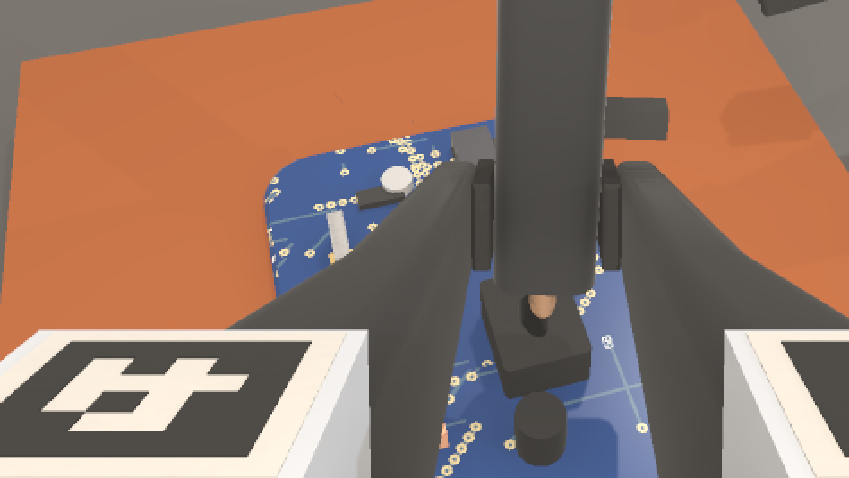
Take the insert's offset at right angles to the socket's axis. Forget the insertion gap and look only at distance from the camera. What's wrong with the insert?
Too close to the camera.
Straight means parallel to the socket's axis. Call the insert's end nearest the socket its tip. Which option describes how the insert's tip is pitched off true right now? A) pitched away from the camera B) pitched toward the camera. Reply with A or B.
B
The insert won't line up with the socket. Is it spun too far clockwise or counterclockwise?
It's spun 16° too far clockwise.
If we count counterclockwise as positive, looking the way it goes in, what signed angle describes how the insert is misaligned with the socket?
-16°
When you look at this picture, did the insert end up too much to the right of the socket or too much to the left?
right
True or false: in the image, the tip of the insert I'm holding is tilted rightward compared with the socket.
False
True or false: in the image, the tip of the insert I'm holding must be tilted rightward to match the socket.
True
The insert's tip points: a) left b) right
a
